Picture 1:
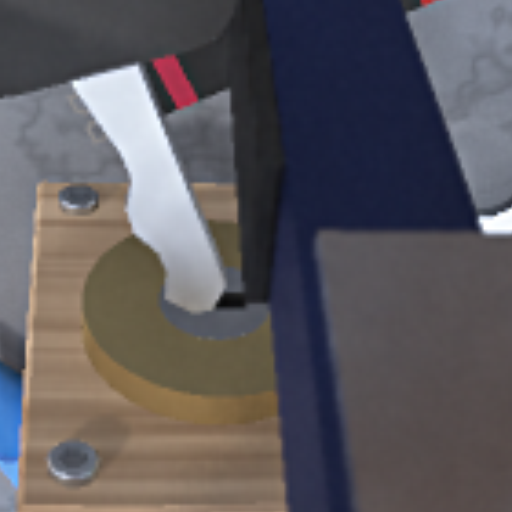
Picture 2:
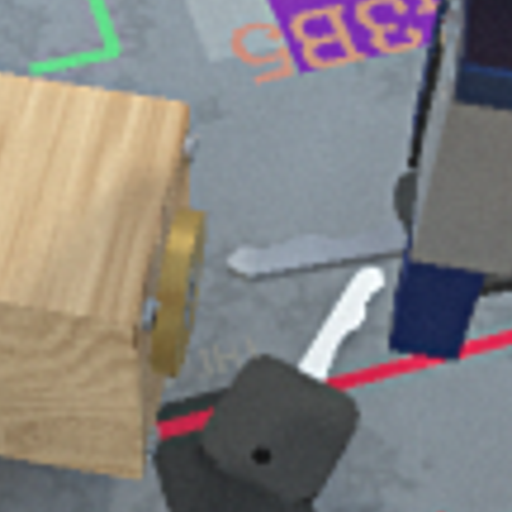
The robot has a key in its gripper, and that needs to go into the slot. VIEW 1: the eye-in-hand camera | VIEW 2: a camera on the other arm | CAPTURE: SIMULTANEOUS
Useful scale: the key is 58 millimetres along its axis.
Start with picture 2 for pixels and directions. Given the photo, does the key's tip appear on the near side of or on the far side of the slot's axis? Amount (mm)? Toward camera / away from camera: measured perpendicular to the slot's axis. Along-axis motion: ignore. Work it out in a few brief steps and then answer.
Picture 2: leading end at x=228, y=267, slot at x=191, y=294
Picture 1: leading end at x=203, y=303, slot at x=215, y=301
Let g be the gap along the axis, d the offset away from picture 2's camera, and s the offset downward in picture 2
s ≈ -5.7 mm
In picture 2 it looks 5.6 mm out along the axis: 1.0 g + 0.09 d = 5.6
In picture 1 it looks -1.2 mm across the axis (right is positive): -0.66 d + 0.75 s = -1.2
Solving: g = 6.0 mm, d = -4.7 mm
Final answer: Near side, 4.7 mm

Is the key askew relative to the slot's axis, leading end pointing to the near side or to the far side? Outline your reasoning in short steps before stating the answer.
If it were straight, the key would be seen about 86° from end-on
It's seen about 95° from end-on
Its back end leans 95 - 86 = 9° to the far side, so its leading end points to the near side
Final answer: Near side

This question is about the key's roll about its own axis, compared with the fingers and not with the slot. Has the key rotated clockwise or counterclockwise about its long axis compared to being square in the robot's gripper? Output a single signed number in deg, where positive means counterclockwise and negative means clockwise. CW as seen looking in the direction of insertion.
1

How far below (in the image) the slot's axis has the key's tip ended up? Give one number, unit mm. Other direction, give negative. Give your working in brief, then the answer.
Leading end at x=228, y=267, slot at x=191, y=294
Gap along the axis ≈ 6.1 mm
Pushed straight in, it lands at x=194, y=261
Its miss has a component of 33.4 px toward the top of the picture
Scale that way ≈ 5.81 px/mm
Offset = 33.4 / 5.81 = 5.7 mm
Final answer: -5.7

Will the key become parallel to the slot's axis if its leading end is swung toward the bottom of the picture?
No

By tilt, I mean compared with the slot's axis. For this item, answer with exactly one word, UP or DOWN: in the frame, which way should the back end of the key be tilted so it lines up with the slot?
DOWN
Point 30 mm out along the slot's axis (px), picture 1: x=236, y=67
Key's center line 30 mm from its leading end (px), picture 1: x=105, y=75
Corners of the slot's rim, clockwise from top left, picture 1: x=183, y=293, x=244, y=292, x=247, y=308, x=184, y=309
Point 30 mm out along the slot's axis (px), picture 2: x=360, y=323
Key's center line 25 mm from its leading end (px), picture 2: x=370, y=243
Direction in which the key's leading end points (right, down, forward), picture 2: [-0.98, 0.16, -0.08]
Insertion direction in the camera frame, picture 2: [-0.98, -0.16, 0.07]
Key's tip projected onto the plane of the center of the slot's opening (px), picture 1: x=199, y=345

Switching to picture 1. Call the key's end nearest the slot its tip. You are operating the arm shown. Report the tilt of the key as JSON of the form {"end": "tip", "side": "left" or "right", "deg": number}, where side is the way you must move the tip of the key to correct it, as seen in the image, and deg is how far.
{"end": "tip", "side": "left", "deg": 20}

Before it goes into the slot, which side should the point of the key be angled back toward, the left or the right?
It should be angled back toward the left.

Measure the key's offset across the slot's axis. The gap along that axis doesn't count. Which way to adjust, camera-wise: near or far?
Far.
